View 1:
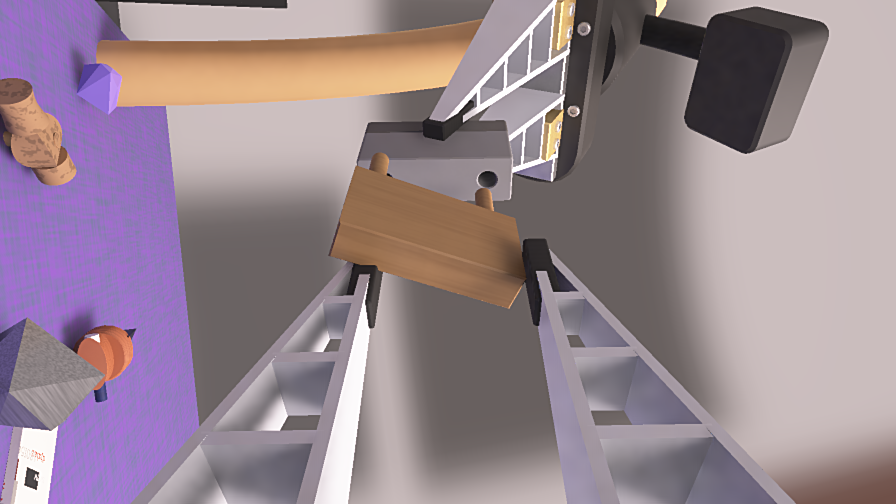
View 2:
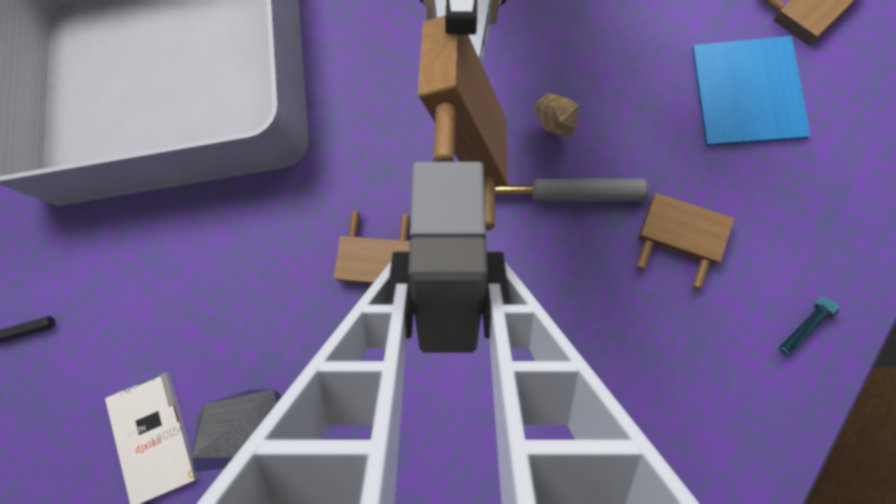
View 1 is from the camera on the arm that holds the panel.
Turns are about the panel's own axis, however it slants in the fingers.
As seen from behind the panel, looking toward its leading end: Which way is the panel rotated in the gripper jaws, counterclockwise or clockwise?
Clockwise

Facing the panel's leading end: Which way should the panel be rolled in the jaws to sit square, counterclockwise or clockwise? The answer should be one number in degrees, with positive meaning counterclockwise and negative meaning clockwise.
-22

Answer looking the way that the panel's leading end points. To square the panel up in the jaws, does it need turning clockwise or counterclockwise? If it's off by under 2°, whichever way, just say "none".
Counterclockwise
